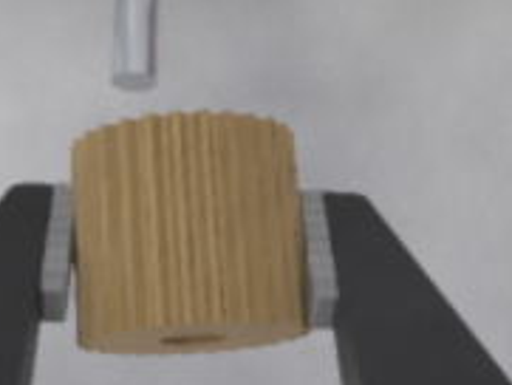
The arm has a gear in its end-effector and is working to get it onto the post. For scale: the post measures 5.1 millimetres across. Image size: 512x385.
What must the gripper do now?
Tilt the gear's rear end 5° left and 6° to the near side, pivoting on its leading end. Shift the gear 5 mm left and 4 mm to the far side. Then push it straight on.

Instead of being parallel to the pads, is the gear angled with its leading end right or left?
left
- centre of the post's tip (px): [133, 81]
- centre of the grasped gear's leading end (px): [182, 144]
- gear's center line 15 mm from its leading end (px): [191, 289]
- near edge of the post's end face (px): [133, 71]
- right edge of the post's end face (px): [157, 82]
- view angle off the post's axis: 65°
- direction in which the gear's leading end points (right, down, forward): [-0.06, -0.95, 0.30]
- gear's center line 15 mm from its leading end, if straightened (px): [178, 286]
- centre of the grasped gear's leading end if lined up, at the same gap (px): [130, 156]
